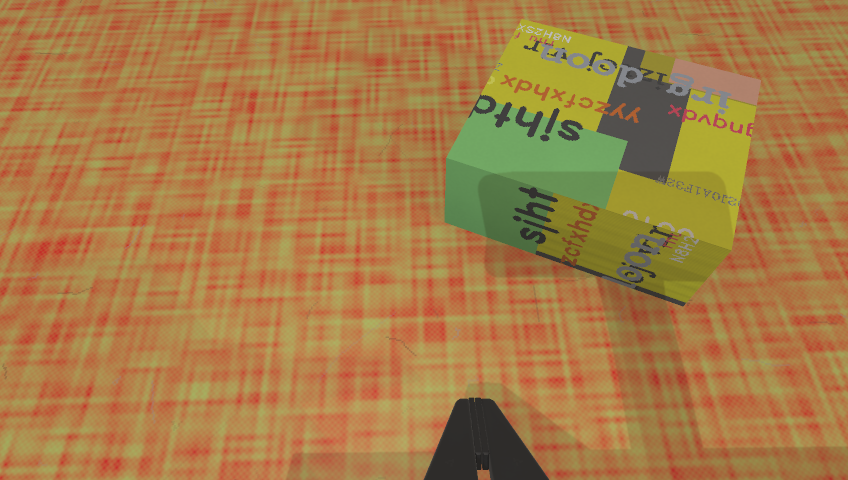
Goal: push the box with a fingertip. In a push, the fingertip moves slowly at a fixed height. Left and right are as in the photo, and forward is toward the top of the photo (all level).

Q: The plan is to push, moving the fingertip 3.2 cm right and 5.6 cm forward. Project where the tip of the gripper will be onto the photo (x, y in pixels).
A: (578, 201)

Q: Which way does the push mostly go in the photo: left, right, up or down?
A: up

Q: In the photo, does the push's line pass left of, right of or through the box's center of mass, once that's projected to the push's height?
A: Through it

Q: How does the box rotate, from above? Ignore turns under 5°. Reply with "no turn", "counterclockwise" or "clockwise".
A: no turn

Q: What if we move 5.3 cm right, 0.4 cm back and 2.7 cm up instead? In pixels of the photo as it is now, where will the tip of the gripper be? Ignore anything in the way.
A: (778, 381)

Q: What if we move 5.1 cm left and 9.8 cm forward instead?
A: (300, 98)
